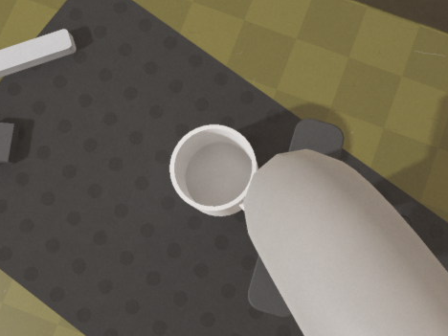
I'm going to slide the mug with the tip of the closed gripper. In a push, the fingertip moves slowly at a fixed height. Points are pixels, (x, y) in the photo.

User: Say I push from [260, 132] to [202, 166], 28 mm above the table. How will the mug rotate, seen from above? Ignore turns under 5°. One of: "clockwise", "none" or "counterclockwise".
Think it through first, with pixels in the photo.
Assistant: In the photo, it goes mostly left.
The center of mass is at [222, 178].
The push's line passes above the center of mass.
Pushing left, above the center of mass, turns it counterclockwise.
Answer: counterclockwise
